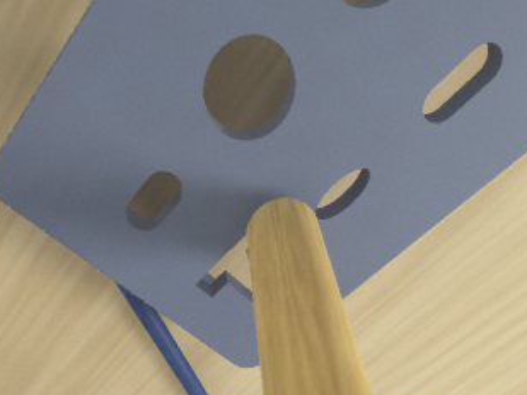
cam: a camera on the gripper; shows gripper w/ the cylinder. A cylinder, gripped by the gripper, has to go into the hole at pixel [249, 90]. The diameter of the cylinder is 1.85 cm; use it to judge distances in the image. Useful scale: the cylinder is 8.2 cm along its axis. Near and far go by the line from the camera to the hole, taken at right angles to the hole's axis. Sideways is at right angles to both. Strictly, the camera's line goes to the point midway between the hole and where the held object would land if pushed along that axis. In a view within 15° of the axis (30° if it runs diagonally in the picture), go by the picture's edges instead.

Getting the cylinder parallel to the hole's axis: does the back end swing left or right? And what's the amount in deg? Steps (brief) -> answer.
Tip at (282, 232)
50 mm back along its center line: (307, 357)
If it were straight, that would be at (327, 354)
The difference has a component of 19.6 px left
At about 5.33 px/mm, that's 19.6 / 5.33 = 3.7 mm
Its back end leans asin(3.7 / 50) = 4° that way, so its tip points right
So: 4 degrees right

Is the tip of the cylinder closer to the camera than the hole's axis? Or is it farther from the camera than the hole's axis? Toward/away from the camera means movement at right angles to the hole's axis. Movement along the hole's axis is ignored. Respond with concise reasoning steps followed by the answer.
Tip at (282, 232), hole at (249, 90)
Gap along the axis ≈ 2.0 mm
Pushed straight in, it lands at (280, 229)
Its miss has a component of 136.4 px farther from the camera
Scale that way ≈ 4.1 px/mm
Offset = 136.4 / 4.1 = 33.3 mm
So: farther

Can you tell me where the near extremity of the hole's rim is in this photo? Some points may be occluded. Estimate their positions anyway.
(230, 41)

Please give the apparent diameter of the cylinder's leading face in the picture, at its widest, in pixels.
73

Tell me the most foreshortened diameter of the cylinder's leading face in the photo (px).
64

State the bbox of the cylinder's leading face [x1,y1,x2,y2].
[246, 198, 317, 264]
